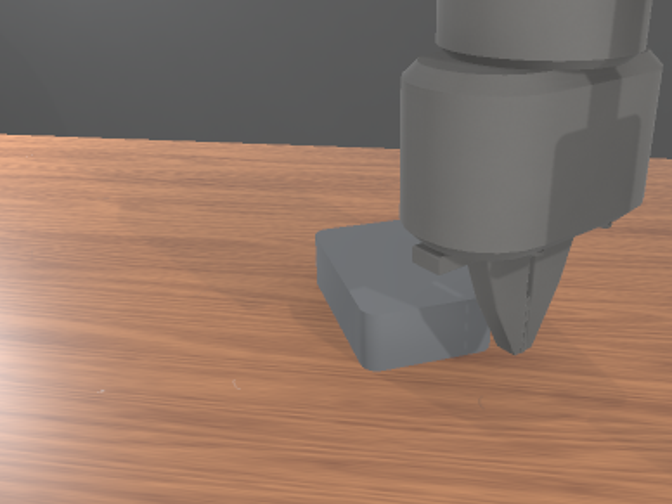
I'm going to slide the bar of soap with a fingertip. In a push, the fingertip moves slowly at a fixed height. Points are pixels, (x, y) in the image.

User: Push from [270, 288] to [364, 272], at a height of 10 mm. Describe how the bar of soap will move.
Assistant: It slides, and turns clockwise by about 30° (seen from above).
